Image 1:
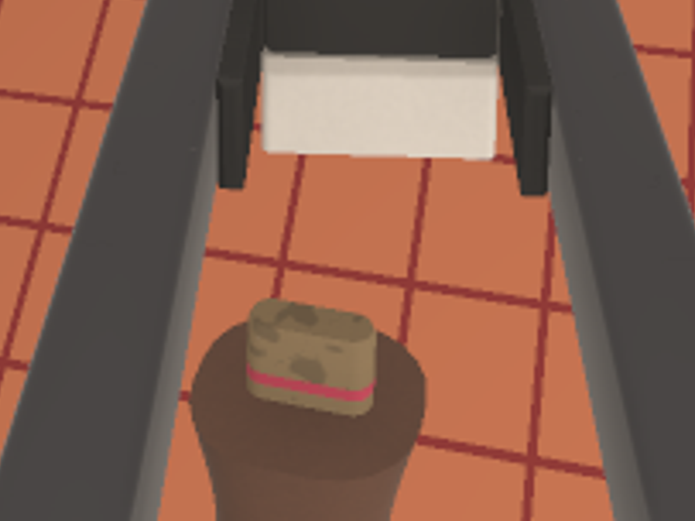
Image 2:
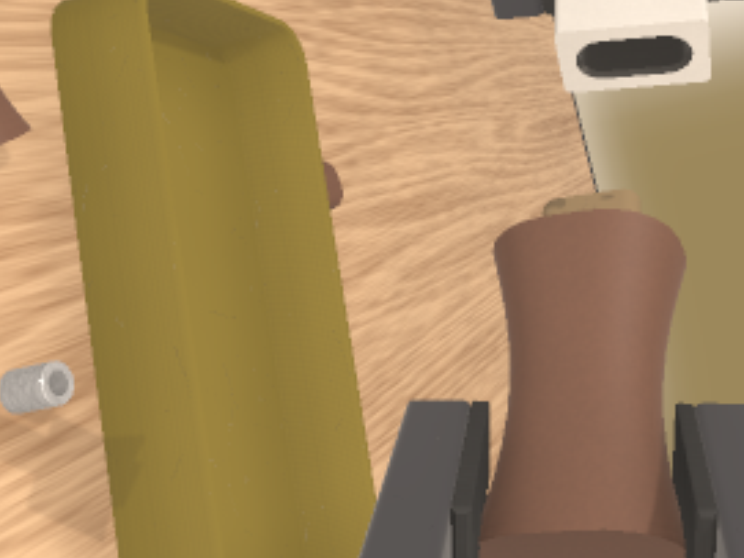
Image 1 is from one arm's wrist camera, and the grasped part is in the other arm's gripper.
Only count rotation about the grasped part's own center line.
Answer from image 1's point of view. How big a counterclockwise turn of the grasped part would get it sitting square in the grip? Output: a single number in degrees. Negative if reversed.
18
